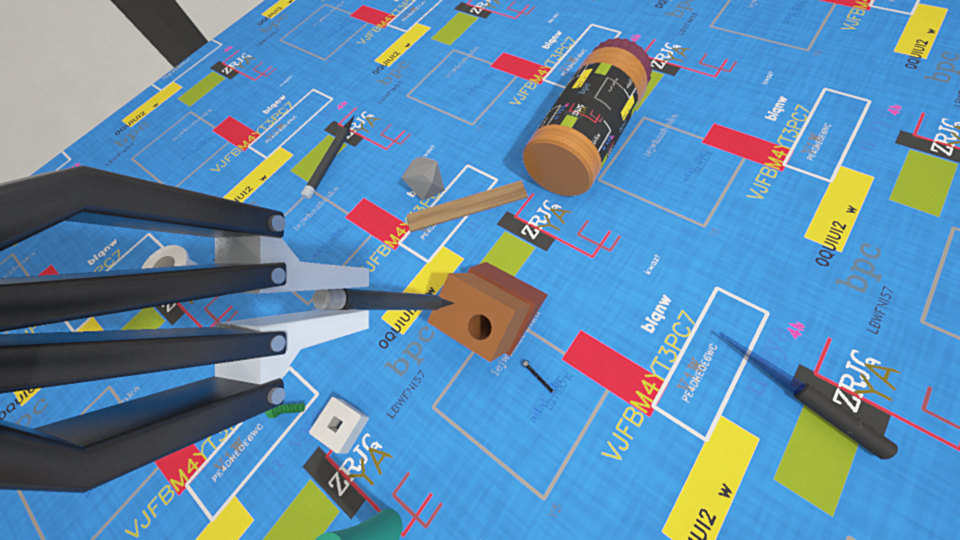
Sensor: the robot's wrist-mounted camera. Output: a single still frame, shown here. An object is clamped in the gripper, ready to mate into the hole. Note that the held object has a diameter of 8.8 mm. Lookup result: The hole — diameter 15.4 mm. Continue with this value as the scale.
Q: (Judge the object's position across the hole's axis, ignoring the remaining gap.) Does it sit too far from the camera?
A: Yes.

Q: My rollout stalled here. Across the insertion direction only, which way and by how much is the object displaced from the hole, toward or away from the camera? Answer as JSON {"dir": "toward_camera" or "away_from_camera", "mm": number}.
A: {"dir": "away_from_camera", "mm": 12.2}

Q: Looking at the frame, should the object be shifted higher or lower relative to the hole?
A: Lower

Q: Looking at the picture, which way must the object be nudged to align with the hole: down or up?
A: Down

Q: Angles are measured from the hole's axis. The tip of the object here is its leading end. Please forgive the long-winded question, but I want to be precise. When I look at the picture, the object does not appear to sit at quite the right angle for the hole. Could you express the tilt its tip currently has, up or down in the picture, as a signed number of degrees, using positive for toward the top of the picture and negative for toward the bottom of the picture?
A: -6°
